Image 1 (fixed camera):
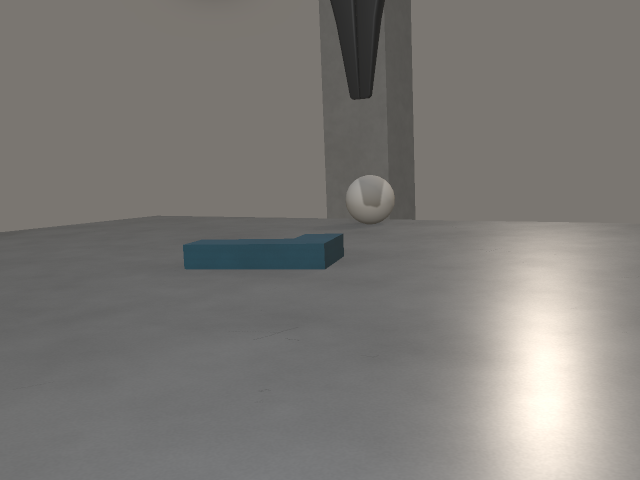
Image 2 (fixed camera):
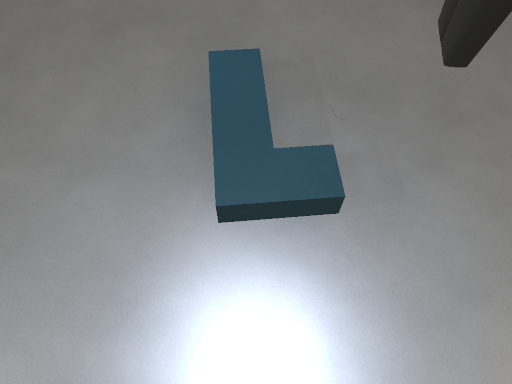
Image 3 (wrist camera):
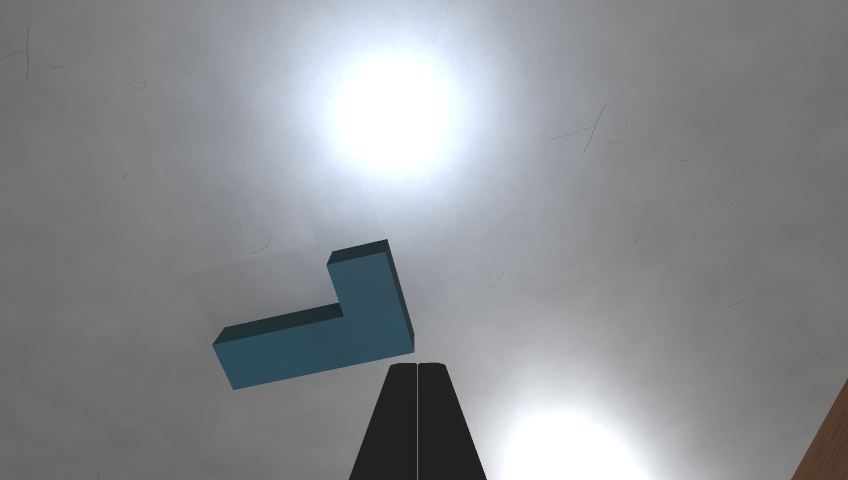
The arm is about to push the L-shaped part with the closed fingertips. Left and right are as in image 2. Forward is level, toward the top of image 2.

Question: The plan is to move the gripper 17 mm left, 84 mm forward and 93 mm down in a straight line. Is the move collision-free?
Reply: Yes.
